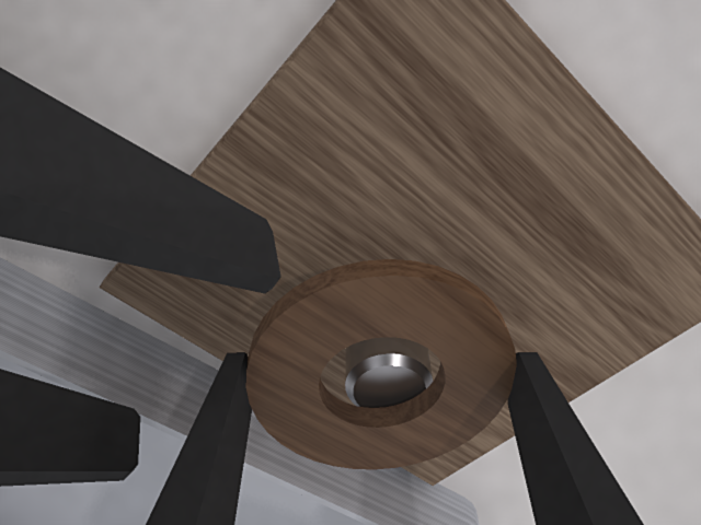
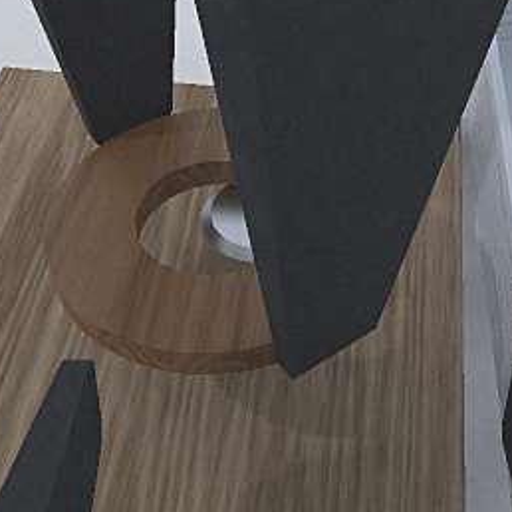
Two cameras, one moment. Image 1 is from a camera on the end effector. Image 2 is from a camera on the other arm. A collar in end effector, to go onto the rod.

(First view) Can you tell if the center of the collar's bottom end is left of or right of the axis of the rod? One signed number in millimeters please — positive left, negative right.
2.1

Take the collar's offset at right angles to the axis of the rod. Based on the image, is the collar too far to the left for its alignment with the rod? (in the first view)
Yes
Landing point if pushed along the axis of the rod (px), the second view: (217, 245)
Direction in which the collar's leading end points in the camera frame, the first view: [-0.06, -0.56, 0.82]
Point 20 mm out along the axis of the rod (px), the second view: (257, 137)
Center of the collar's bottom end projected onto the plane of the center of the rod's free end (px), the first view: (379, 359)
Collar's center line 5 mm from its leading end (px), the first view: (381, 380)
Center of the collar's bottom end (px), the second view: (216, 238)
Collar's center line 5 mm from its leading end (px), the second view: (214, 219)

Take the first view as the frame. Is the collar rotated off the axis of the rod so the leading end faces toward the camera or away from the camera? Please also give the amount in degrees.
0°
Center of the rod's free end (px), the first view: (389, 391)
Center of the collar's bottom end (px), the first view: (379, 365)
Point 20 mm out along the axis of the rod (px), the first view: (393, 457)

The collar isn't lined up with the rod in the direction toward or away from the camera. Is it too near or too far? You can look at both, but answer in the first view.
Too near

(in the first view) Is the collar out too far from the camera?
No

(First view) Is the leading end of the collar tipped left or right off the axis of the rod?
Left

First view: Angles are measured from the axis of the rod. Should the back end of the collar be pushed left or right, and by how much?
Left, 4°
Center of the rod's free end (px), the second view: (257, 211)
